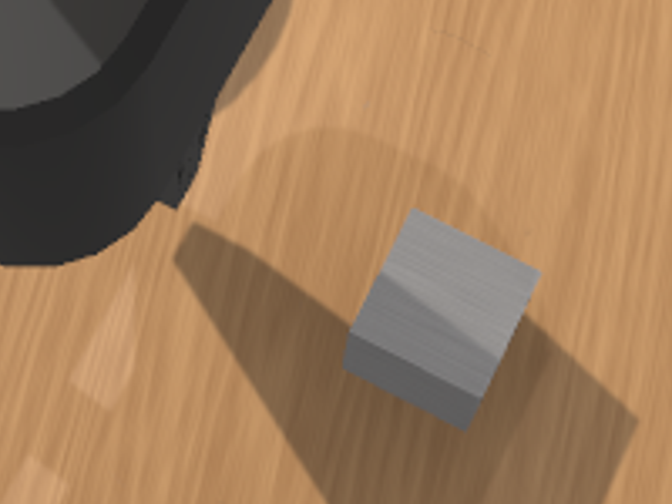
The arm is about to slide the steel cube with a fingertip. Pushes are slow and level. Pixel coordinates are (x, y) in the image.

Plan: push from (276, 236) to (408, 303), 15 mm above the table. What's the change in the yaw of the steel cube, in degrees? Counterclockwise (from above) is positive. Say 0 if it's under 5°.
0
